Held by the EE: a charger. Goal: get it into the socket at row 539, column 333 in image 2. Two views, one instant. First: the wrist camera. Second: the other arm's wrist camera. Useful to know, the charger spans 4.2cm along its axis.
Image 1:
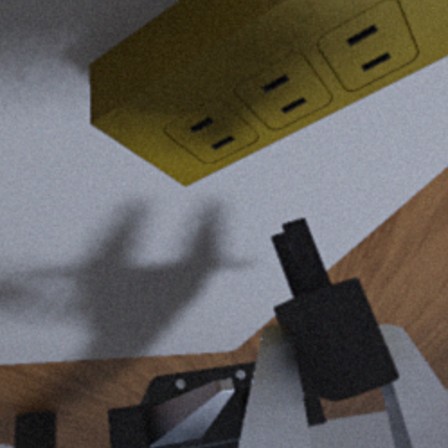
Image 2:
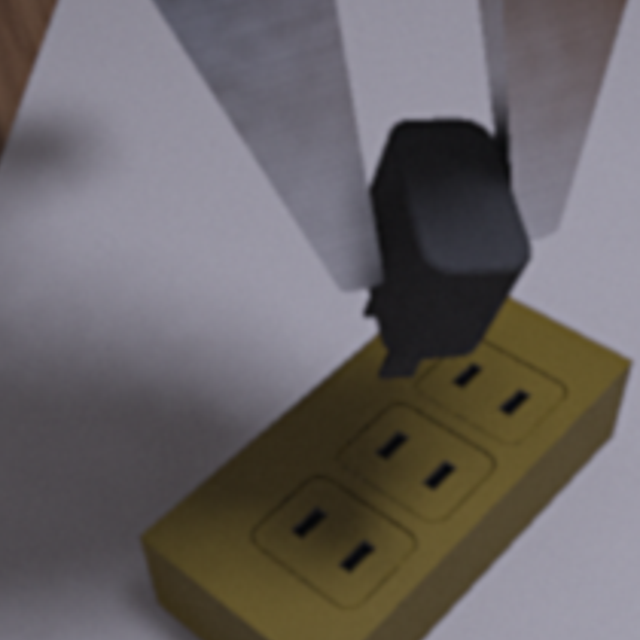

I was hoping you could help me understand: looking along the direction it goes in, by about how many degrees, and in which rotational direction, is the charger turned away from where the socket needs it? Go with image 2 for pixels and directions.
36° clockwise
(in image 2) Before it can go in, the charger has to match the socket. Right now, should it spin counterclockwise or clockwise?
counterclockwise
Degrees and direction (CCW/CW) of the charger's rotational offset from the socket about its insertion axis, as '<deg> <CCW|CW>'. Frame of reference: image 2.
36 CW
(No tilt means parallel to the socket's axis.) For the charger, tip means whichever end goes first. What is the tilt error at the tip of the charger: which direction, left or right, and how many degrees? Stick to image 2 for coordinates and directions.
Left, 14°
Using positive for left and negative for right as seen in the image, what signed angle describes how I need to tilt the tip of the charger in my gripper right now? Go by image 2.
-14°
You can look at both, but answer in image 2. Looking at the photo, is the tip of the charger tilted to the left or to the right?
To the left.
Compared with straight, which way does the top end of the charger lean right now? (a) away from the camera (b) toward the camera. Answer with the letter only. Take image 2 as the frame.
b
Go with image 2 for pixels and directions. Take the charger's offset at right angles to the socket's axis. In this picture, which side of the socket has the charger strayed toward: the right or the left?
It has strayed toward the right.
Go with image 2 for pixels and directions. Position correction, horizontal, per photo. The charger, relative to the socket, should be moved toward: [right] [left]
Left
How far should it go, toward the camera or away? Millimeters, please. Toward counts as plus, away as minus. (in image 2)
+13 mm
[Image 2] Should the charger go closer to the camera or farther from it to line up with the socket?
Closer
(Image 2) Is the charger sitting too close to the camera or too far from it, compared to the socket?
Too far
